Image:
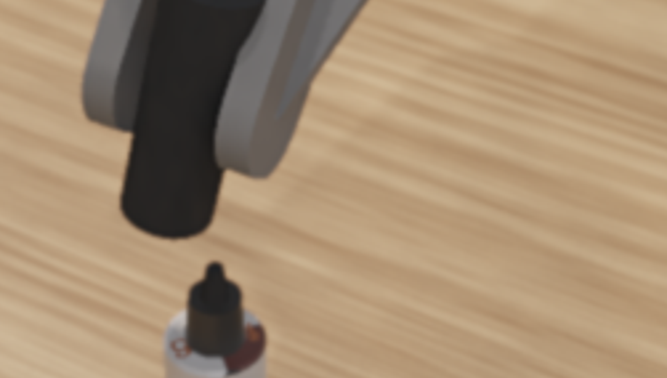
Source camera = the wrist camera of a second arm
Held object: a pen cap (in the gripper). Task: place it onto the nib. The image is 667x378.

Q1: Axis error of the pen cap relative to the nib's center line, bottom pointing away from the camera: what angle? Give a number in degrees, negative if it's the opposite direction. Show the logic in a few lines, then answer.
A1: If it were straight, the pen cap would be seen about 49° from end-on
It's seen about 50° from end-on
Its rear end leans 50 - 49 = 1° farther from the camera, so its bottom points closer to the camera
=> -1

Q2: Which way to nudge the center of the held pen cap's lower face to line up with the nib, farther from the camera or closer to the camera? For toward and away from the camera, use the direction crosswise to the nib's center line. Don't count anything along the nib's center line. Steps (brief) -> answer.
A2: Bottom at (166, 209), nib at (214, 267)
Gap along the axis ≈ 14.3 mm
Pushed straight on, it lands at (169, 286)
Its miss has a component of 18.1 px closer to the camera
Scale that way ≈ 4.87 px/mm
Offset = 18.1 / 4.87 = 3.7 mm
=> farther

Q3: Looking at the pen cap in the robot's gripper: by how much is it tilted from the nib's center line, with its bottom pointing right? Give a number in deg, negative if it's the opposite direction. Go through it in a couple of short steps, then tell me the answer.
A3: Bottom at (166, 209)
30 mm back along its center line: (207, 25)
If it were straight, that would be at (160, 22)
The difference has a component of 46.6 px right
At about 8.23 px/mm, that's 46.6 / 8.23 = 5.7 mm
Its rear end leans asin(5.7 / 30) = 11° that way, so its bottom points left
=> -11

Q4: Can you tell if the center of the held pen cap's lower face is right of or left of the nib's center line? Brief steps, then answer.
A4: Bottom at (166, 209), nib at (214, 267)
Gap along the axis ≈ 14.3 mm
Pushed straight on, it lands at (169, 286)
Its miss has a component of 46.0 px left
Scale that way ≈ 7.11 px/mm
Offset = 46.0 / 7.11 = 6.5 mm
=> left

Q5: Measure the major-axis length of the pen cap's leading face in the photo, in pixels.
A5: 96 px

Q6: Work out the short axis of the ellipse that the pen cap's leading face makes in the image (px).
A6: 61 px

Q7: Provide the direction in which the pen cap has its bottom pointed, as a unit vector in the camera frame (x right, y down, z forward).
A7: [-0.24, 0.77, 0.59]
